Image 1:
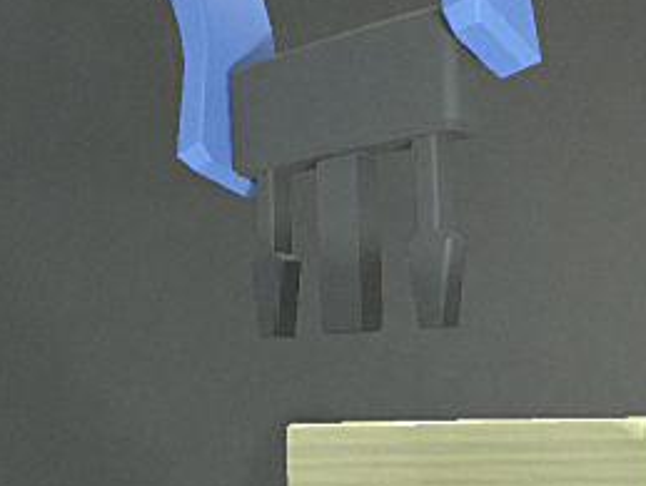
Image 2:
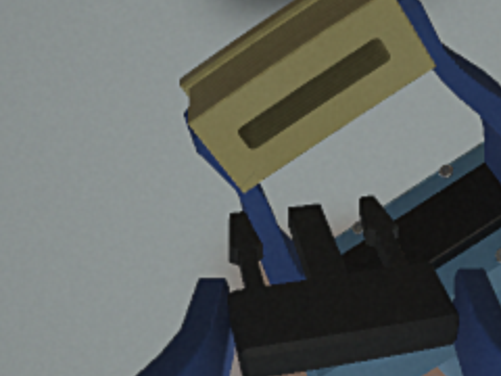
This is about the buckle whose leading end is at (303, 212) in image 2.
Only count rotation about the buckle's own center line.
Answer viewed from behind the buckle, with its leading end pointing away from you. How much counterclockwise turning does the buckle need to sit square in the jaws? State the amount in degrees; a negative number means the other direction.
4
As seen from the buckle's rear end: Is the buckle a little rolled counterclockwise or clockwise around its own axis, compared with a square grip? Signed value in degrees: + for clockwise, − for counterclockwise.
4
